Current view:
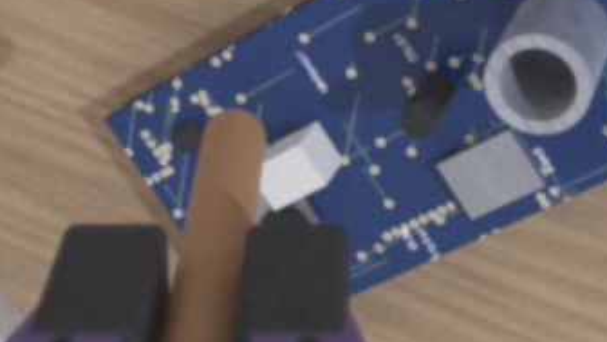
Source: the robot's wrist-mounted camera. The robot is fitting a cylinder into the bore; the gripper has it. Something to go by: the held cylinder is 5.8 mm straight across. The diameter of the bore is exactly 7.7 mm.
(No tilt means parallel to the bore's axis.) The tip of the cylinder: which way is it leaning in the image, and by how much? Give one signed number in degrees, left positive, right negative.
17°

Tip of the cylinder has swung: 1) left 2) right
1

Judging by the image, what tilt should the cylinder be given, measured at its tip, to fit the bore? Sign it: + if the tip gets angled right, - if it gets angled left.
17°

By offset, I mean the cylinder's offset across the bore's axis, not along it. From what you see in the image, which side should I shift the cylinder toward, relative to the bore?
The right
